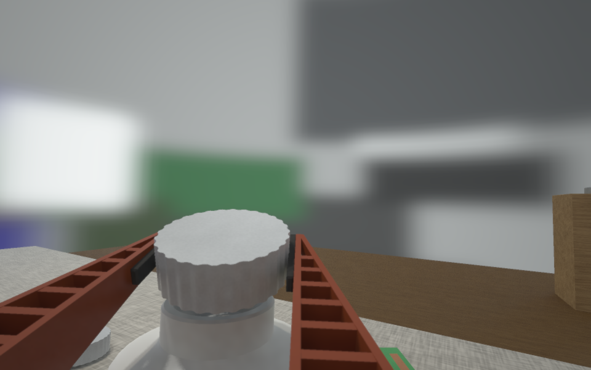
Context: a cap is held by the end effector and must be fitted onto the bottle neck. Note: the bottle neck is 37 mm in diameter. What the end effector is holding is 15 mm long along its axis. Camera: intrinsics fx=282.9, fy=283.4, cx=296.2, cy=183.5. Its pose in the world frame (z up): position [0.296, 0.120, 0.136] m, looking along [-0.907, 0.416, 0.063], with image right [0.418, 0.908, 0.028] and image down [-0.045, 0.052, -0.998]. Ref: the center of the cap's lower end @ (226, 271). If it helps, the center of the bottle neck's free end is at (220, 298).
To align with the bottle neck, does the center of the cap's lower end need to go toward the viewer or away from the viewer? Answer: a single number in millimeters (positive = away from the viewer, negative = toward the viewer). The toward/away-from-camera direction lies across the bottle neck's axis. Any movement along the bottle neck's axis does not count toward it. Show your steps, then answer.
Bottom at (226, 271), bottle neck at (220, 298)
Gap along the axis ≈ 9.6 mm
Pushed straight on, it lands at (225, 299)
Its miss has a component of 1.4 px toward the viewer
Scale that way ≈ 1.0 px/mm
Offset = 1.4 / 1.0 = 1.4 mm
Answer: 1.4
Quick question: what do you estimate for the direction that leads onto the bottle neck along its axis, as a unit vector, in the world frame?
[0.00, 0.00, -1.00]
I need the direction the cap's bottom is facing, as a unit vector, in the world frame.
[-0.29, 0.12, -0.95]
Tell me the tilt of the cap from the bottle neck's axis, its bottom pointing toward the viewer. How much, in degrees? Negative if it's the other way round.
-18
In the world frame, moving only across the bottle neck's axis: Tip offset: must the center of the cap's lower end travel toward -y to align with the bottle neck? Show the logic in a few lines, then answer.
Move to the right ≈ -1.6 mm, along [0.19, 0.98, 0.00]
Move away from the viewer ≈ 1.4 mm, along [-0.98, 0.19, 0.00]
y: -1.6 × 0.98 + 1.4 × 0.19 = -1.3 mm
Answer: Yes
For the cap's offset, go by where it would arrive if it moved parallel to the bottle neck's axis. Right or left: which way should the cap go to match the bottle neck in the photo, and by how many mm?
Left, 1.6 mm
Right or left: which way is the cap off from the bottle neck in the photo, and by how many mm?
Right, 1.6 mm
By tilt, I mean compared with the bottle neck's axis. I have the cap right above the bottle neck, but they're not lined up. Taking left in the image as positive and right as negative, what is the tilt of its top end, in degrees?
4°
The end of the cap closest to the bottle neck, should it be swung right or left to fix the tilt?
It should be swung left.
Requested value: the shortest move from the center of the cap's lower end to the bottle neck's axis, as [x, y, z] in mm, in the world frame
[-1.6, -1.3, 0.0]
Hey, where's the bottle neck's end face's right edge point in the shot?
(271, 296)
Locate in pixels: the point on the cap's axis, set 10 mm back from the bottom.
(225, 244)
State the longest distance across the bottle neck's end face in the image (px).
109
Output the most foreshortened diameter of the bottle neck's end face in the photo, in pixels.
36
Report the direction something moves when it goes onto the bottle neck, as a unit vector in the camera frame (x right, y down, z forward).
[-0.03, 1.00, -0.06]
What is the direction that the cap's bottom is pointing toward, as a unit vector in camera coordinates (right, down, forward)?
[-0.04, 0.97, 0.25]
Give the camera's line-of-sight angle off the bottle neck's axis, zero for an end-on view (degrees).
72
